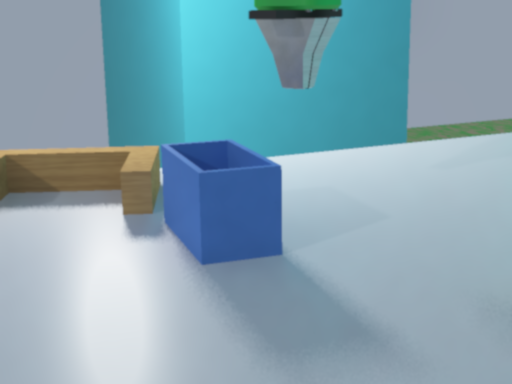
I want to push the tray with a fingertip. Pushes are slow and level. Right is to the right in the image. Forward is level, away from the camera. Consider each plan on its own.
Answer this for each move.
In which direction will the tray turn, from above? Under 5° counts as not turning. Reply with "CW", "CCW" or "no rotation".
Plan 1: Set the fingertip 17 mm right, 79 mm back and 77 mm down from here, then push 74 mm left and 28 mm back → CW
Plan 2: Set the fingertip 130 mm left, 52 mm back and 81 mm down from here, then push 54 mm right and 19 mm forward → CW
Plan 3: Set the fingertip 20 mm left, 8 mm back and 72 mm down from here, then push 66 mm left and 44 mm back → CCW
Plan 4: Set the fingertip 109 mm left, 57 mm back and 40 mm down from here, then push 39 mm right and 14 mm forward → CW
